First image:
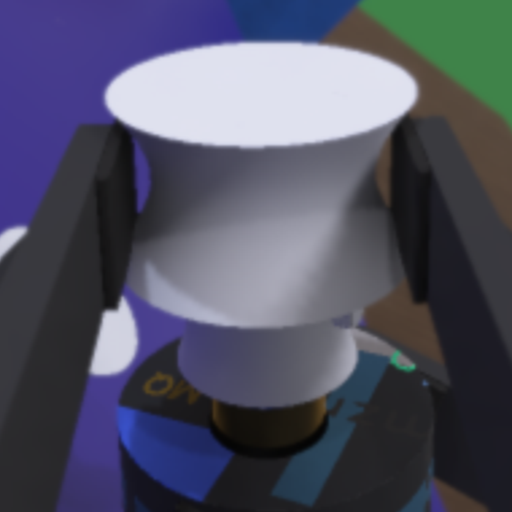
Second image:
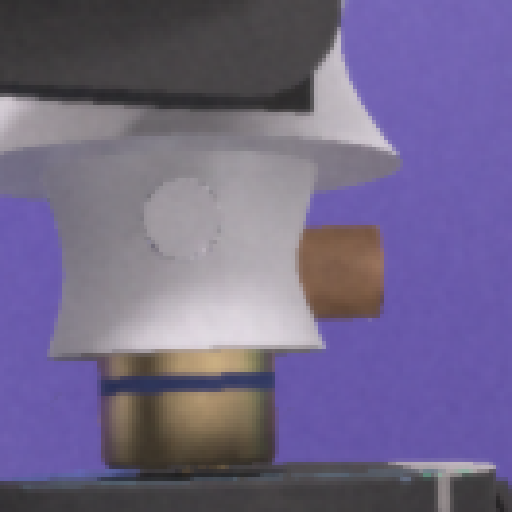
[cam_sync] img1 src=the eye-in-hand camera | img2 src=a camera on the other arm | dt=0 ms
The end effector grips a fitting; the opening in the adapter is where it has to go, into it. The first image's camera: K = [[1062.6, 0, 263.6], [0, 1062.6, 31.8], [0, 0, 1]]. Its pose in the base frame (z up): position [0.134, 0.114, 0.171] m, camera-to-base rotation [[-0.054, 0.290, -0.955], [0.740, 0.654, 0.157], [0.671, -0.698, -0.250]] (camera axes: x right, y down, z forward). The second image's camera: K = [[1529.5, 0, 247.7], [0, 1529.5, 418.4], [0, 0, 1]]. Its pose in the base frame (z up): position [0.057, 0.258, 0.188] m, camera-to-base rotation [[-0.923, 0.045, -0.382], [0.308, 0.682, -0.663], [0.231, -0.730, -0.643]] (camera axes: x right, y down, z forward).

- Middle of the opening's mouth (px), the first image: [268, 419]
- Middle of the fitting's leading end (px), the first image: [268, 413]
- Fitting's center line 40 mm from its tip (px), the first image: [262, 140]
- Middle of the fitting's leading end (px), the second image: [190, 464]
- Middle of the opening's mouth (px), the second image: [190, 475]
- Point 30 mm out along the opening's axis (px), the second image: [178, 129]
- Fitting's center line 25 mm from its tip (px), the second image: [180, 175]
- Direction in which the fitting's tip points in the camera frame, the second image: [0.03, 1.00, 0.01]
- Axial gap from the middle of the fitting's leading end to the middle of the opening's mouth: 1 mm
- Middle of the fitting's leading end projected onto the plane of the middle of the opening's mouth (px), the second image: [190, 475]
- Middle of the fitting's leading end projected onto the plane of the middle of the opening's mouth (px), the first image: [268, 419]
